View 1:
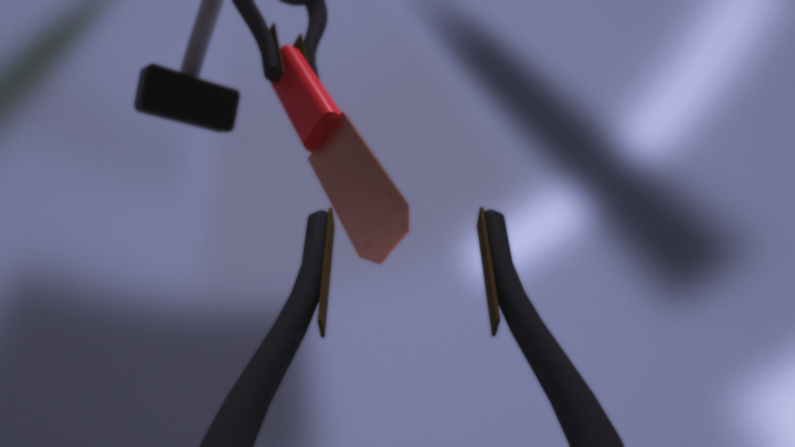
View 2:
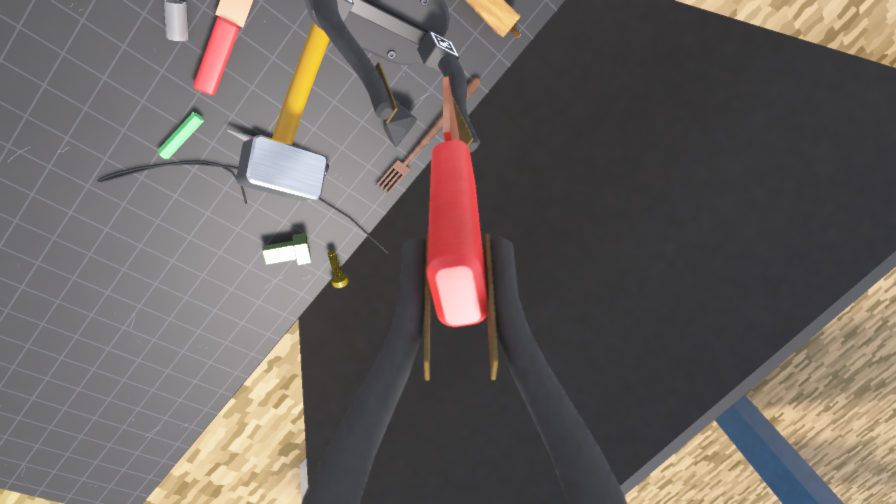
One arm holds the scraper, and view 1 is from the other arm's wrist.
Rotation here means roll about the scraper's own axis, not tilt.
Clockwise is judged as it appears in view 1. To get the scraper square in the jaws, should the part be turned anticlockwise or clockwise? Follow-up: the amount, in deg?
anticlockwise, 10.4°
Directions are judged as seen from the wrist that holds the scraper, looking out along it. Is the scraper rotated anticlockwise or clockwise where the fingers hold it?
anticlockwise
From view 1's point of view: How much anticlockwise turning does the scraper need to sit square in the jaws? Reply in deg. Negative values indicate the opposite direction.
+10.4
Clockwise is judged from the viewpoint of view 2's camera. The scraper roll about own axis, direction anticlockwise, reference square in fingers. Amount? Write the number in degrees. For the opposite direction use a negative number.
+10.4
